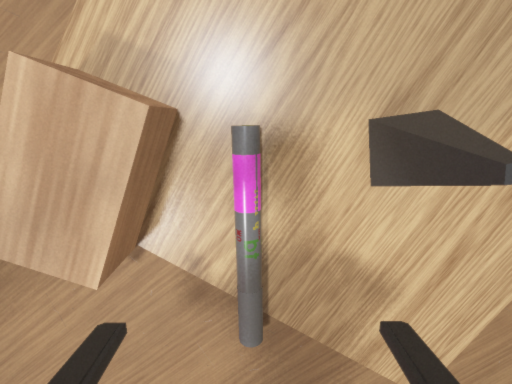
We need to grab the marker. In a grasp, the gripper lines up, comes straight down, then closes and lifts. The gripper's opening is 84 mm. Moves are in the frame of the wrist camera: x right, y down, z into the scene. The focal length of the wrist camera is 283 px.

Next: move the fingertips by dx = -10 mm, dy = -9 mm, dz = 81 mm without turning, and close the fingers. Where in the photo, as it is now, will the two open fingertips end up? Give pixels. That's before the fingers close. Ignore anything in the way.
[170, 249] and [306, 249]

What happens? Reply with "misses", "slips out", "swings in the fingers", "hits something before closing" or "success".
success
